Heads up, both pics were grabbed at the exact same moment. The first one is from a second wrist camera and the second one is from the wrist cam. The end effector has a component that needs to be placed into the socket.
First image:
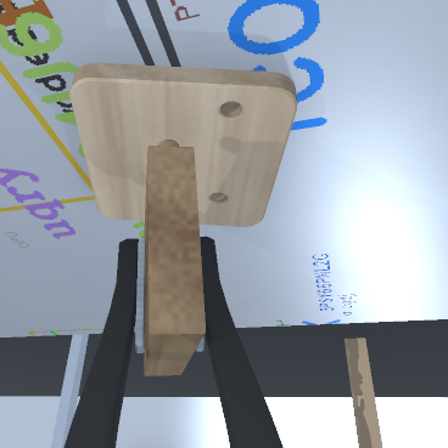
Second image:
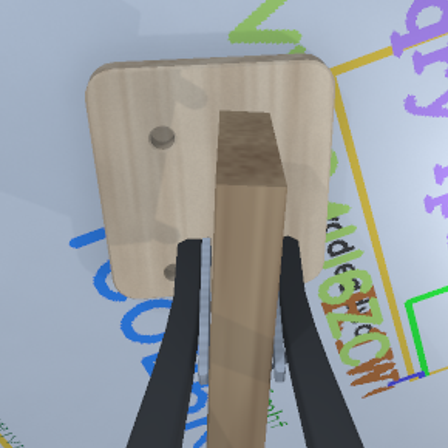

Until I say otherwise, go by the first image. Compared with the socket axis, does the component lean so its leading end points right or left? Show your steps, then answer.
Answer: Leading end at [164, 184]
50 mm back along its center line: [168, 330]
If it were straight, that would be at [149, 324]
The difference has a component of 17.7 px right
At about 3.44 px/mm, that's 17.7 / 3.44 = 5.1 mm
Its rear end leans asin(5.1 / 50) = 6° that way, so its leading end points left
=> left
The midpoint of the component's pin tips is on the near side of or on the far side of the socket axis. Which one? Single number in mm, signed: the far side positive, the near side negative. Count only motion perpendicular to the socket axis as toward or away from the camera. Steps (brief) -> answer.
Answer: The first image: leading end at [164, 184], socket at [223, 160]
The second image: leading end at [238, 211], socket at [168, 210]
Let g be the gap along the axis, d the offset away from the first image's camera, and s the offset to the right in the first image
s ≈ -20.2 mm
In the first image it looks 8.5 mm out along the axis: 0.77 g + 0.64 d + 0.05 s = 8.5
In the second image it looks 1.0 mm out along the axis: 0.5 g - 0.87 d + 0.04 s = 1.0
Solving: g = 9.5 mm, d = 3.4 mm
=> 3.4
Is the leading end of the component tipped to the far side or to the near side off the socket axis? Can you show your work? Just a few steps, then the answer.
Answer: If it were straight, the component would be seen about 53° from end-on
It's seen about 59° from end-on
Its rear end leans 59 - 53 = 6° to the far side, so its leading end points to the near side
=> near side
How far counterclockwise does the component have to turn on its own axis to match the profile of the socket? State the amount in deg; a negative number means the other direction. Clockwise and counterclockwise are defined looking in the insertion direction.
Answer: 4
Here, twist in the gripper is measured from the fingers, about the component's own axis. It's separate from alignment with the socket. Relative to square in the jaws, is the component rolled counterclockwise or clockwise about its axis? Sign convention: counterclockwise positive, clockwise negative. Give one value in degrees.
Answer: -4
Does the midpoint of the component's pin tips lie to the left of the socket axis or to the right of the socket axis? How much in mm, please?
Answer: 20.2 mm left
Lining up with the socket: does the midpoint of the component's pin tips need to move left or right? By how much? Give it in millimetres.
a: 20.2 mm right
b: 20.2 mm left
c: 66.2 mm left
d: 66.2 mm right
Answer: a
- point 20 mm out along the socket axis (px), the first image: [223, 207]
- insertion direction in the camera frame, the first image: [0.07, -0.83, 0.55]
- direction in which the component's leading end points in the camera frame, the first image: [-0.04, -0.88, 0.46]
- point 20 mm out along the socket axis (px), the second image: [170, 247]
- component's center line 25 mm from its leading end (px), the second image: [240, 253]
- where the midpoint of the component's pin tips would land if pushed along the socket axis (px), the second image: [234, 195]
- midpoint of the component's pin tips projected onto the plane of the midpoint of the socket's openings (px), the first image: [166, 163]
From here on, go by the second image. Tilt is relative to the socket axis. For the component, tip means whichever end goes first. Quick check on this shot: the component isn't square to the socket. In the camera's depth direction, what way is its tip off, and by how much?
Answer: Away from the camera, 6°
